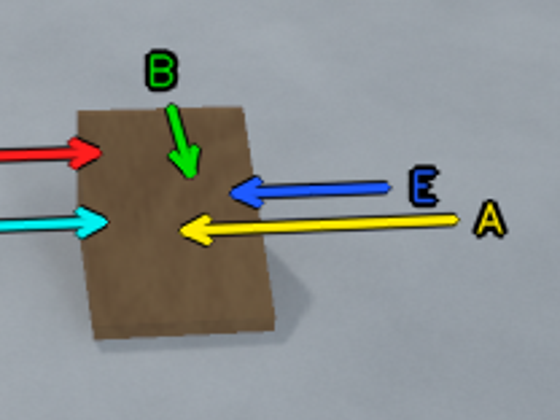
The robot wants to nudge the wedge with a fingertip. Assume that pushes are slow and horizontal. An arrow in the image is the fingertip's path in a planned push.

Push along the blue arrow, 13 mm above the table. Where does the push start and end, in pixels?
From [385, 187] to [236, 193]

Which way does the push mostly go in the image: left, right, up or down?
left

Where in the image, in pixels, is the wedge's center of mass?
[167, 218]

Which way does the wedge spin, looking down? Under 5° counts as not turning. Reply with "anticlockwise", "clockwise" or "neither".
neither
